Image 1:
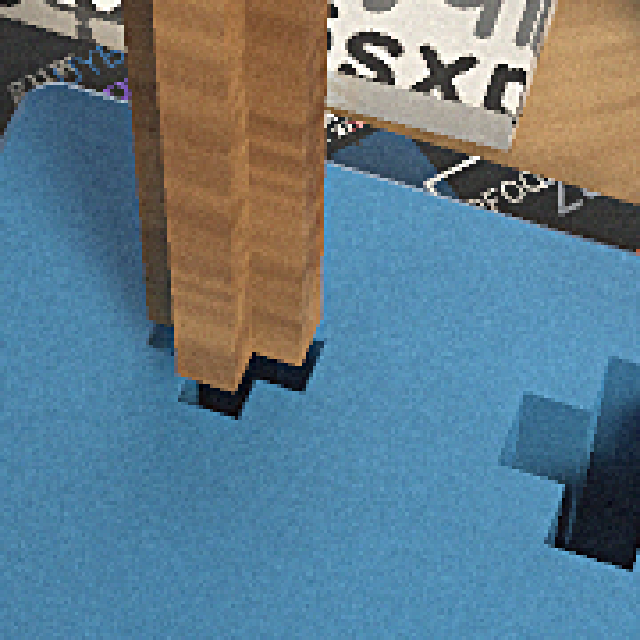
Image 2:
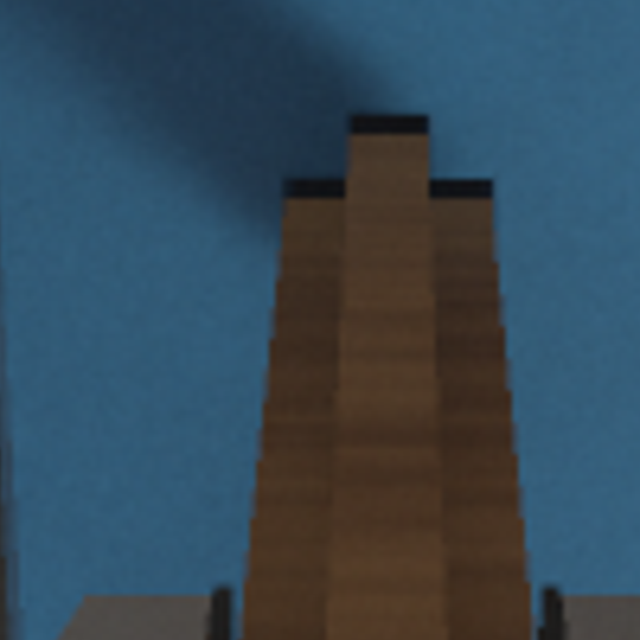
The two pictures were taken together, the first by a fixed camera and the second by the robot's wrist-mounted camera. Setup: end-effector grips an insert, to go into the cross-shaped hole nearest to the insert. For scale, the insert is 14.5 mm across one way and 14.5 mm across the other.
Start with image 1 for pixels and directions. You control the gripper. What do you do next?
It's lined up and straight, so guide it straight in.
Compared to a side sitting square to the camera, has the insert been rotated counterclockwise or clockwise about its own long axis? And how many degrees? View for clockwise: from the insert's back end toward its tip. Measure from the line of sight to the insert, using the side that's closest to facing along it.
21.9° clockwise
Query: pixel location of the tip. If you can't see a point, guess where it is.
(234, 318)
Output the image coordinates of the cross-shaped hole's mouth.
(236, 342)
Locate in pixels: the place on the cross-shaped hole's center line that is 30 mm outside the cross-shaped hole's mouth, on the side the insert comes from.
(230, 144)
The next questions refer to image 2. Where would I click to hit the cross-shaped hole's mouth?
(388, 217)
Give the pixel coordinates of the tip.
(388, 235)
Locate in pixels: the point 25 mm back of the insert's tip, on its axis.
(387, 353)
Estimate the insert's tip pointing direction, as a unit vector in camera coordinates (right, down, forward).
[0.00, -0.44, 0.90]
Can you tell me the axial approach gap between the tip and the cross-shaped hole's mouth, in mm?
4.0
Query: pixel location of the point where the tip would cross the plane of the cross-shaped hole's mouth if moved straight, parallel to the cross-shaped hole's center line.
(388, 218)
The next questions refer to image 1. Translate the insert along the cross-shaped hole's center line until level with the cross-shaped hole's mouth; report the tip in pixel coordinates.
(235, 342)
